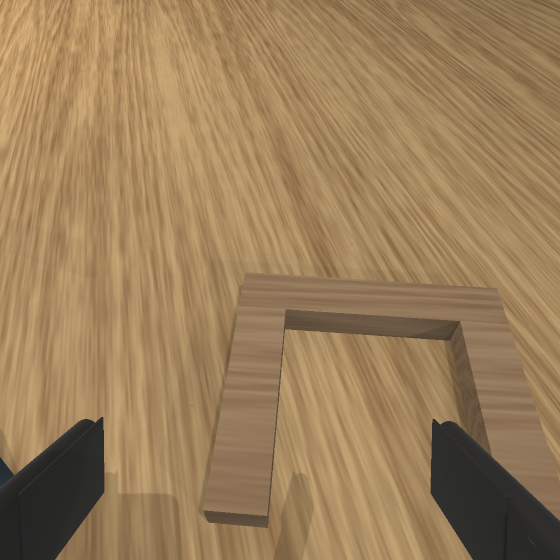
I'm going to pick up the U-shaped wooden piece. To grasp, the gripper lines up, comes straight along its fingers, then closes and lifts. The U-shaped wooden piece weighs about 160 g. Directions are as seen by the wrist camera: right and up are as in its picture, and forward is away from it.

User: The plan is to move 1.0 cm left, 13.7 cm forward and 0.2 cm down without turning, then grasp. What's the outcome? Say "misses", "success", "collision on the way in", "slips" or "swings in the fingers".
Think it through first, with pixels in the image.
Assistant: Open fingertips: [182, 363] and [331, 364]
Their height above the table: 2.4 cm
Way in: clear.
The fingers overlap it by 0.6 cm from their tips.
Width at the pads: 2.9 cm
Once gripped, the pads press on it about 5° from head-on.
Weight: about 160 g
Center of mass: [372, 364]
The pads can hold that.
Answer: success

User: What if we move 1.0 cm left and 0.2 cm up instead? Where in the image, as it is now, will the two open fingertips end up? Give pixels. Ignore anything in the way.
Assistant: [64, 445] and [391, 447]

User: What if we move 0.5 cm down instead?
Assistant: [104, 473] and [431, 475]

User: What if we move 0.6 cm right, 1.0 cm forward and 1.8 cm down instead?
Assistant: [140, 503] and [441, 504]

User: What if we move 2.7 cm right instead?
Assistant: [210, 454] and [536, 456]

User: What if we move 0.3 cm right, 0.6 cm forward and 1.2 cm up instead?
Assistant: [122, 400] and [433, 402]

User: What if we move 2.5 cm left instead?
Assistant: [8, 454] and [335, 456]
